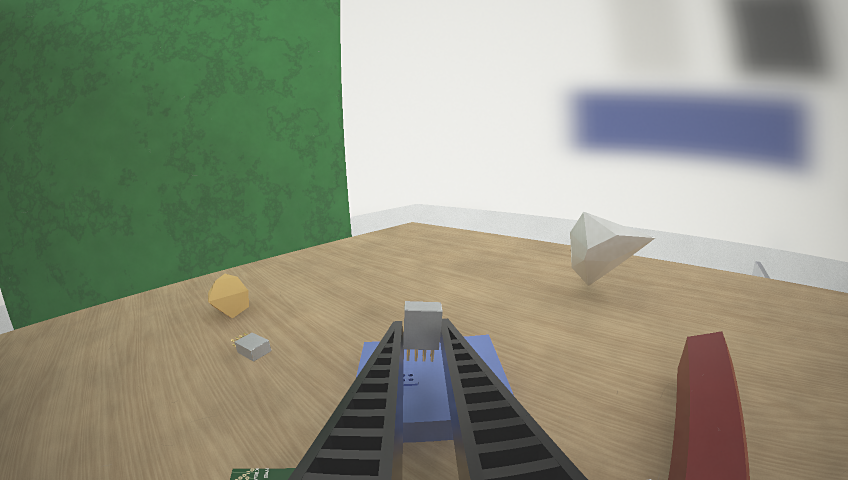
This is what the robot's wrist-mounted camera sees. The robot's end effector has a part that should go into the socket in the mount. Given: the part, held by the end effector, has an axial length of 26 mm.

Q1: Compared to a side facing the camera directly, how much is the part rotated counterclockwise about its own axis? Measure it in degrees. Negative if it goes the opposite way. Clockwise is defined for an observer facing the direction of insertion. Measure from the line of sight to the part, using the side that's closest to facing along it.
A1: 4

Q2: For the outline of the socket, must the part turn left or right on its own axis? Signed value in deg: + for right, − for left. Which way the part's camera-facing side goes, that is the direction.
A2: 0

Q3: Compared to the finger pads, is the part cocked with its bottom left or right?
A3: left

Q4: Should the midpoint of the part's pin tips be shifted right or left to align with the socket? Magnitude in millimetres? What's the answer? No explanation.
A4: 10.0 mm left

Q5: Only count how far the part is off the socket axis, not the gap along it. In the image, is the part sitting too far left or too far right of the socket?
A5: Right

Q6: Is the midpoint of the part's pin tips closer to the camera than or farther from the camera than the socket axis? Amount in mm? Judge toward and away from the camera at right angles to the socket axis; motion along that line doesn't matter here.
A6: 1.1 mm closer

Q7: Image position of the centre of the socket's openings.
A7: (399, 377)

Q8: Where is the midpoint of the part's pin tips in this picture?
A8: (419, 358)

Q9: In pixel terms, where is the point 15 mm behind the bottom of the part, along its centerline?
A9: (421, 329)

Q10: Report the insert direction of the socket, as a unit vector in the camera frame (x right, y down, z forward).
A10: [0.05, 0.97, 0.24]

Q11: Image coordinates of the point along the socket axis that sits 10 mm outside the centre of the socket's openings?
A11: (397, 360)

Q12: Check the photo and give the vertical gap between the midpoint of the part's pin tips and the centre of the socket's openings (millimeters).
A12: 10.8

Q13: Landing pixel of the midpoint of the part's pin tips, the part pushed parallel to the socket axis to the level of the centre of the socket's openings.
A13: (421, 377)

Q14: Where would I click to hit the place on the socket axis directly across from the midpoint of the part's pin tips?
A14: (397, 358)
